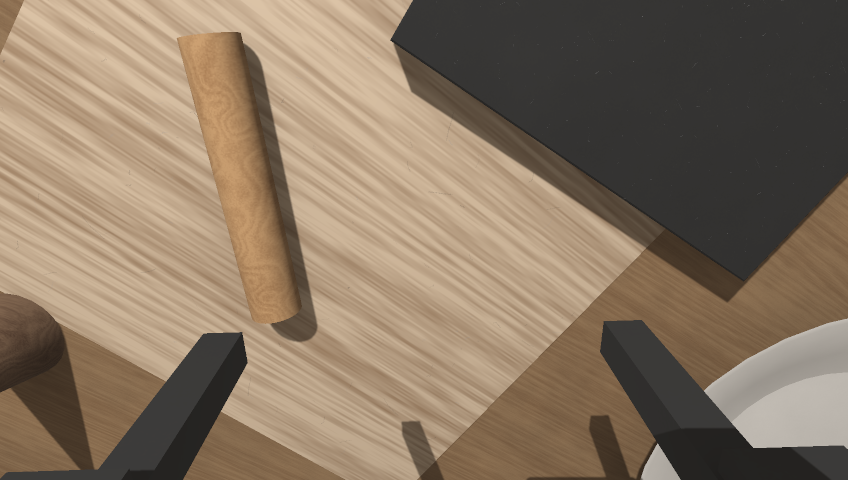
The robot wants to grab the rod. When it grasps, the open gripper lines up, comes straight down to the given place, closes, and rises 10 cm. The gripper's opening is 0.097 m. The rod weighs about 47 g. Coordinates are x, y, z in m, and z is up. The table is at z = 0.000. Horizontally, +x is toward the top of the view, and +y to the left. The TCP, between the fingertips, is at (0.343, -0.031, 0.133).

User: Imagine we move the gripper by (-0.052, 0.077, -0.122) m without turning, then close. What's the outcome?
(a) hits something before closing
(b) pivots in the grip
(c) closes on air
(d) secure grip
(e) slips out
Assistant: d
